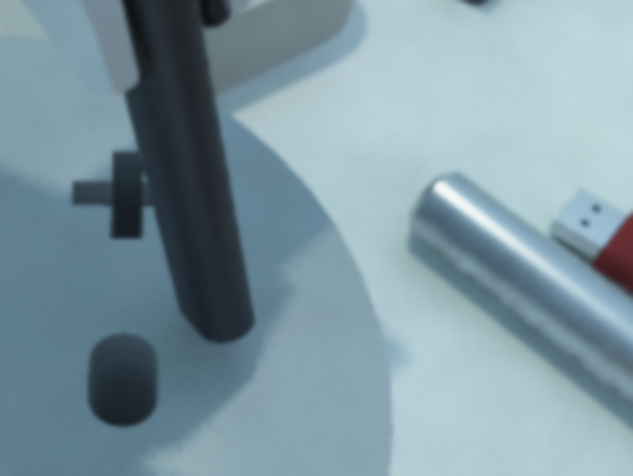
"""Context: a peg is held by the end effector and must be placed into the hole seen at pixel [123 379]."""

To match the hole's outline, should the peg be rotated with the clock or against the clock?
with

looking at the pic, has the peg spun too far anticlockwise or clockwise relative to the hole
anticlockwise

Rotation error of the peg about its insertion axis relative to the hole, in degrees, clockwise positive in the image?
-29

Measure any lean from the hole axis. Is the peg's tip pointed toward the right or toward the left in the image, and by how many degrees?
Toward the right, 14°

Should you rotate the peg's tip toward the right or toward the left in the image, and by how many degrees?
Toward the left, 14°

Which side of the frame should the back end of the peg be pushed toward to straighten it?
Right

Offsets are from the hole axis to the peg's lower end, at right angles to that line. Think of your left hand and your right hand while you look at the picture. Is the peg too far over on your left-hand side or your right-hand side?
It's too far over on the right-hand side.

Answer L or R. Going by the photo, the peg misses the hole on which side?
R

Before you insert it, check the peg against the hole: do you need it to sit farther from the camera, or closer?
Closer

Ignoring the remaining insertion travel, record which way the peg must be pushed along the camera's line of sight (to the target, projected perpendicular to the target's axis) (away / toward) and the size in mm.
Toward, 10 mm

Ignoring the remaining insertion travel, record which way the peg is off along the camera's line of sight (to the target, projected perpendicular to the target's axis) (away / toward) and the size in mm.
Away, 10 mm

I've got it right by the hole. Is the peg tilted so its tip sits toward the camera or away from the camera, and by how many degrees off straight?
Tip toward the camera, 13°
